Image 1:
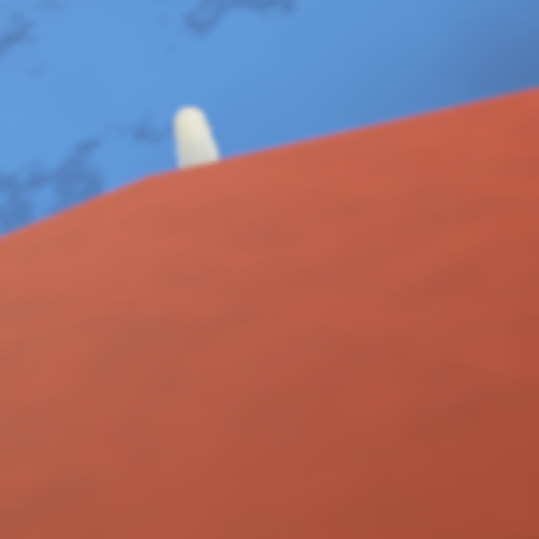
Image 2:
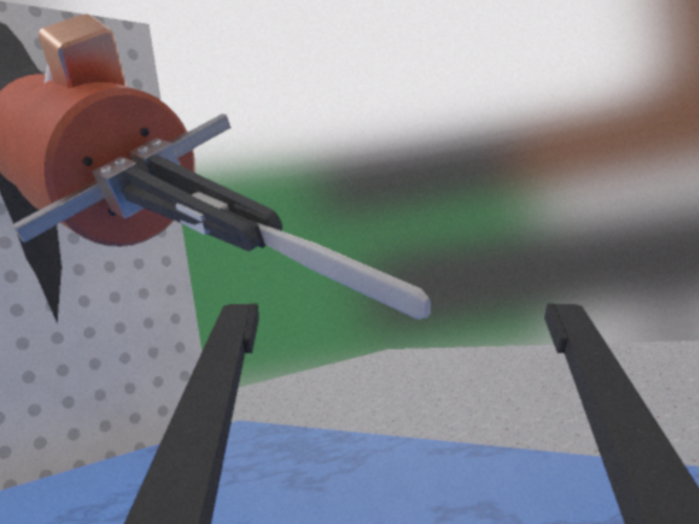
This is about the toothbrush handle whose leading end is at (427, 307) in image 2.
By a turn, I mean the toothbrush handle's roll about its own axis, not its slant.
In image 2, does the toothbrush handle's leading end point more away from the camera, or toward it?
toward
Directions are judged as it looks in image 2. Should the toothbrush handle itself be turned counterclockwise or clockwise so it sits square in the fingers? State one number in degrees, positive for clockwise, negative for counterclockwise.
-8
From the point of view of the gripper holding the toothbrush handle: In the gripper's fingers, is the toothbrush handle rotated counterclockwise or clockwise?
counterclockwise
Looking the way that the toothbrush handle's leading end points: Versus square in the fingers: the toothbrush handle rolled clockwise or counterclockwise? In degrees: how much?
8° counterclockwise
